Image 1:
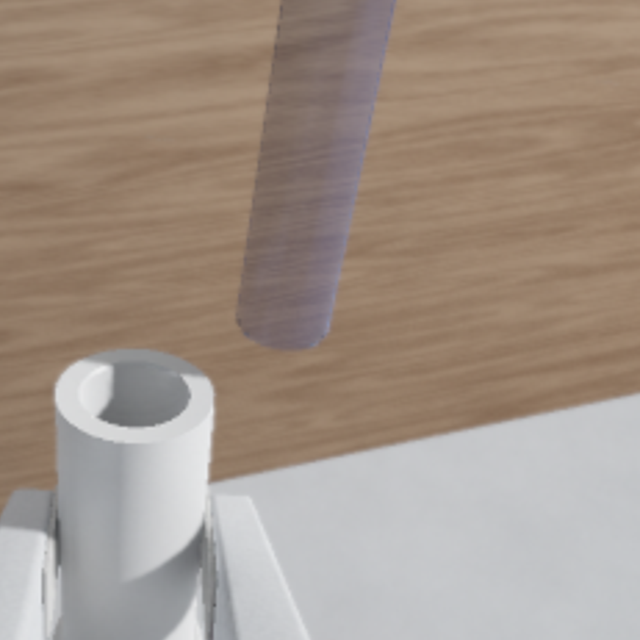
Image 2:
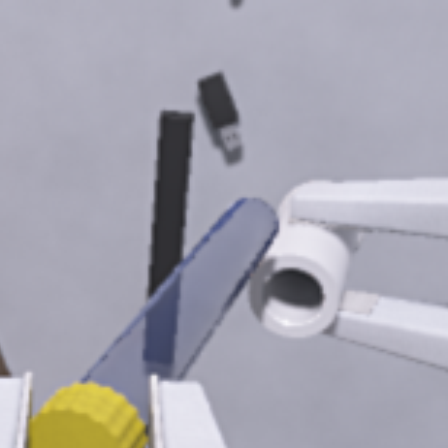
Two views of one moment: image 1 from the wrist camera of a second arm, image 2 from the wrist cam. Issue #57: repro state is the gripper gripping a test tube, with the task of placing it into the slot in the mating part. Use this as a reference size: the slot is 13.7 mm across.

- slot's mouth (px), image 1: (134, 392)
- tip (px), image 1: (280, 328)
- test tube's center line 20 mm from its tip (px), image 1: (305, 188)
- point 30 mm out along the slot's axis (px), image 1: (140, 177)
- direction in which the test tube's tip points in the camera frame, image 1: [-0.06, 0.84, 0.54]
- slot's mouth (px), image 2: (292, 296)
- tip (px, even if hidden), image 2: (252, 223)
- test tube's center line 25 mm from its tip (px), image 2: (223, 260)
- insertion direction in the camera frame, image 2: [0.34, -0.37, 0.87]
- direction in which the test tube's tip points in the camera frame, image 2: [0.37, -0.32, 0.87]
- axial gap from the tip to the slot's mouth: 5 mm
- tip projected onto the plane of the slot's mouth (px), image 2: (256, 215)
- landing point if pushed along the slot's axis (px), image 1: (276, 361)

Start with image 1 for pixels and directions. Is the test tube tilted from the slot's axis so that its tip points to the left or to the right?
left

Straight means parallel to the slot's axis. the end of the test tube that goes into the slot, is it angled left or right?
left

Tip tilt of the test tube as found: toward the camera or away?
As found, the tip is tilted 2.2° toward the camera.

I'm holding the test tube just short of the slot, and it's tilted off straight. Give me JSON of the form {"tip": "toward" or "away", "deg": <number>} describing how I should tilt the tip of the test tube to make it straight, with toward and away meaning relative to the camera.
{"tip": "away", "deg": 2.2}

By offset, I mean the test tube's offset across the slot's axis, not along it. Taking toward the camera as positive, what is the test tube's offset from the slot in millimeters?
-10 mm

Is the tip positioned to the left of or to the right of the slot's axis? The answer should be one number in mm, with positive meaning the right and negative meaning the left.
18

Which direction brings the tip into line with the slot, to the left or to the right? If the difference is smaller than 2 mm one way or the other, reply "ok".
left

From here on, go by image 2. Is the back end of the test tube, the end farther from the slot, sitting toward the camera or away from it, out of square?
Toward the camera

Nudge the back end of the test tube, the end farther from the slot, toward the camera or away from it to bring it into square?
Away from it
